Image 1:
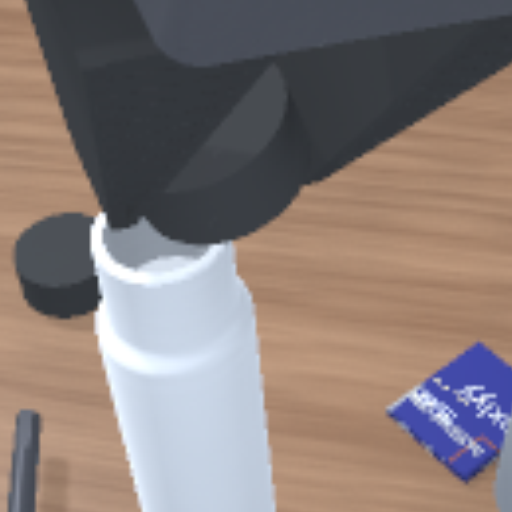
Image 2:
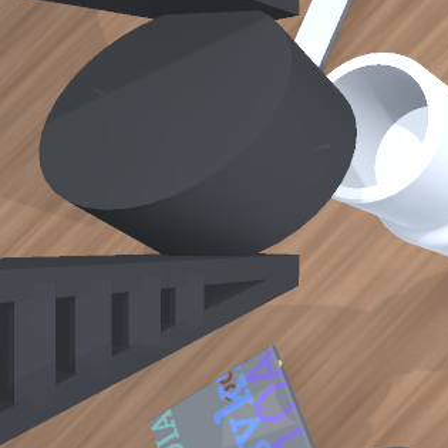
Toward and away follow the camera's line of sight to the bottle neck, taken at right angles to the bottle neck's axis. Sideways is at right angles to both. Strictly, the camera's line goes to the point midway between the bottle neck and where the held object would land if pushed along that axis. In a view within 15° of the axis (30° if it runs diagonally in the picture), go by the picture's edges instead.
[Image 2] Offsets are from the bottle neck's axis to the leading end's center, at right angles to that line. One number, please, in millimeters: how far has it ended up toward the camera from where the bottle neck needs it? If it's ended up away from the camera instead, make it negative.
-1 mm
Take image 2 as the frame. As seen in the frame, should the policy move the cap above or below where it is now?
Above
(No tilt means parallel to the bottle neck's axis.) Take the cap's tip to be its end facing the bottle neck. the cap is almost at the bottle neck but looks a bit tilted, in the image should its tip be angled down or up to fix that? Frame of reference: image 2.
its tip should be angled up.
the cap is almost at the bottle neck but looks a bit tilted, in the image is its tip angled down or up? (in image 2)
its tip is angled down.
